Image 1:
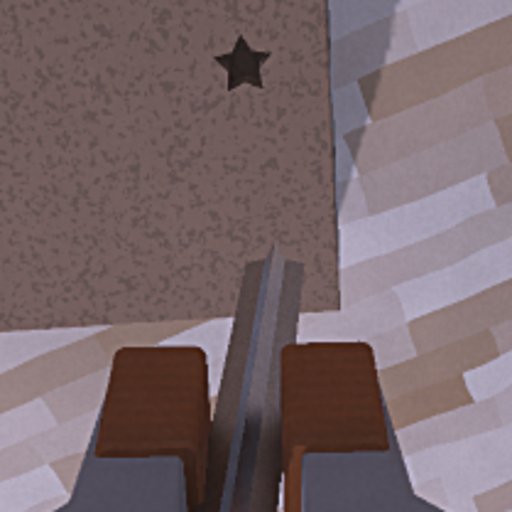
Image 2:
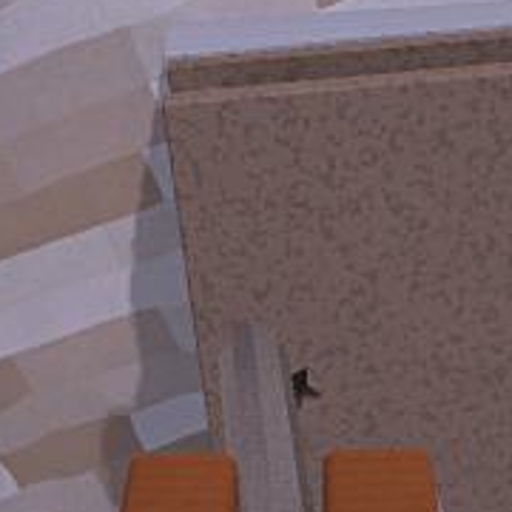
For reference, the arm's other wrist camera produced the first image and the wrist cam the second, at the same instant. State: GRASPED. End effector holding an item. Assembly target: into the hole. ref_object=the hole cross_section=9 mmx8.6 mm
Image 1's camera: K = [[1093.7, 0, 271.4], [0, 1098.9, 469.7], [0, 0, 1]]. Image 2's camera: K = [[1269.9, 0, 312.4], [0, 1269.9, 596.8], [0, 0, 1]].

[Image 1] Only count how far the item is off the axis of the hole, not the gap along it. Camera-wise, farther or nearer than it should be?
Farther

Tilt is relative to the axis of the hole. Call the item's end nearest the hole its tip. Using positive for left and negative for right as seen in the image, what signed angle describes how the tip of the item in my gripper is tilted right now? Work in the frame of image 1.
-3°

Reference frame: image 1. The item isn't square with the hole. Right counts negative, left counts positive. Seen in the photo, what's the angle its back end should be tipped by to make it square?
-3°

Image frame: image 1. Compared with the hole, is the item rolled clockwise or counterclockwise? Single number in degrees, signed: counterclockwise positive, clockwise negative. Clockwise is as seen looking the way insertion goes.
-3

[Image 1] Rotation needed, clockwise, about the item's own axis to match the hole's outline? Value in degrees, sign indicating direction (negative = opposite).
-3

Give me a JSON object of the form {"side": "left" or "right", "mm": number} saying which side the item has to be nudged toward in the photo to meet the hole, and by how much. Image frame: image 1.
{"side": "left", "mm": 6.9}
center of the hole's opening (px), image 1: (243, 65)
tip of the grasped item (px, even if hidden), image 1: (275, 270)
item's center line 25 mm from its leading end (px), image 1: (262, 353)
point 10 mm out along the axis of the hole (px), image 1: (240, 85)
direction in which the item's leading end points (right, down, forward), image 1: [0.07, -0.57, 0.82]
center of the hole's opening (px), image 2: (291, 390)
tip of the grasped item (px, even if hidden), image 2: (252, 341)
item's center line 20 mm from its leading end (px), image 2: (262, 424)
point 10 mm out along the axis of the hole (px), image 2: (293, 423)
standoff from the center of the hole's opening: 26.9 mm
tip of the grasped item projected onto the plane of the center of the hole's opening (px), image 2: (251, 256)
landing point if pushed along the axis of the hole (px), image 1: (277, 198)
